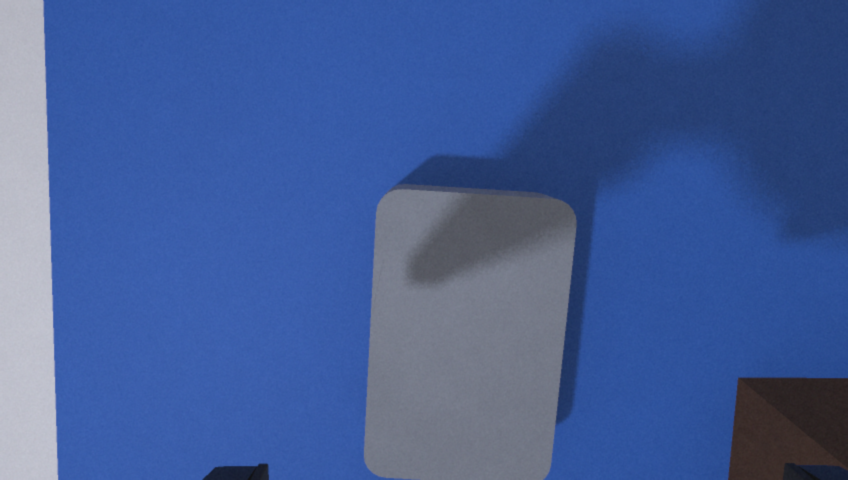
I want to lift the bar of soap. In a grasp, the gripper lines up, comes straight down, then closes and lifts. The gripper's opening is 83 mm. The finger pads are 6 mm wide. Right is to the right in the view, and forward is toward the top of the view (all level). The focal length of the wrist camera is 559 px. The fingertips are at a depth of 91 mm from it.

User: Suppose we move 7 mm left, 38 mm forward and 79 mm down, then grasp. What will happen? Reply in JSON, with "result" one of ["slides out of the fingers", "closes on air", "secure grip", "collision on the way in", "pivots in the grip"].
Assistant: {"result": "secure grip"}
